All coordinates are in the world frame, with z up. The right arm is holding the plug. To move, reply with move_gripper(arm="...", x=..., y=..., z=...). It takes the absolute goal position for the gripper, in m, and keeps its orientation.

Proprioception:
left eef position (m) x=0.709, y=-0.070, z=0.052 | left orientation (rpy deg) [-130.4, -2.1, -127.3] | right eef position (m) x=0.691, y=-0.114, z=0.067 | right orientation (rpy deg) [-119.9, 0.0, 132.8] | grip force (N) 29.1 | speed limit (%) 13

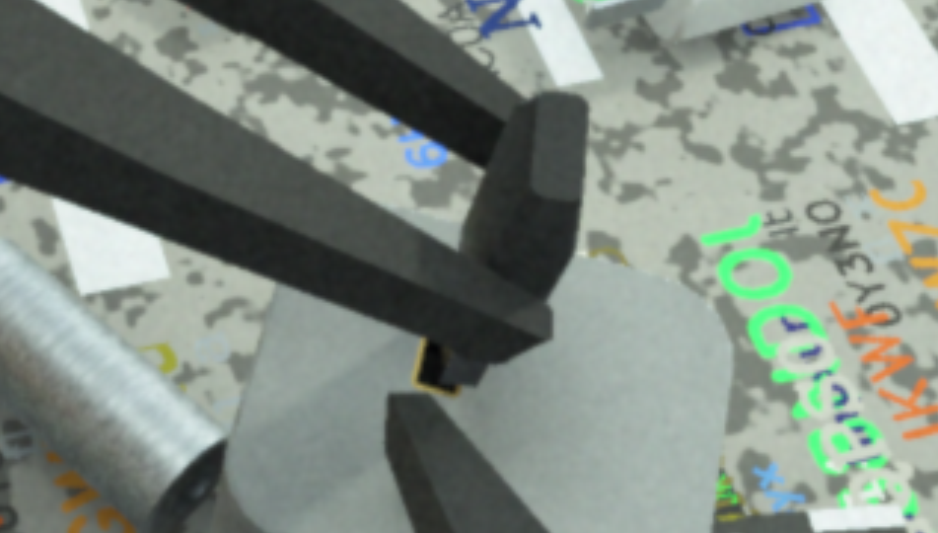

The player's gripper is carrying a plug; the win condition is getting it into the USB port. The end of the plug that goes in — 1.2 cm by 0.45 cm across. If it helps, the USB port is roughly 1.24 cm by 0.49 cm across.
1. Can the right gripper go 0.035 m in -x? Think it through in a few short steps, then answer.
Now at x=0.691, y=-0.114, z=0.067
Move by x=-0.035, y=0.000, z=0.000
x: 0.691 - 0.035 = 0.656
y: -0.114 + 0.000 = -0.114
z: 0.067 + 0.000 = 0.067
Final answer: move_gripper(arm="right", x=0.656, y=-0.114, z=0.067)
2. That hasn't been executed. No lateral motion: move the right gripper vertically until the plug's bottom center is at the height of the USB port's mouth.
move_gripper(arm="right", x=0.691, y=-0.114, z=0.065)
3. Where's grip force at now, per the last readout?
29.1 N
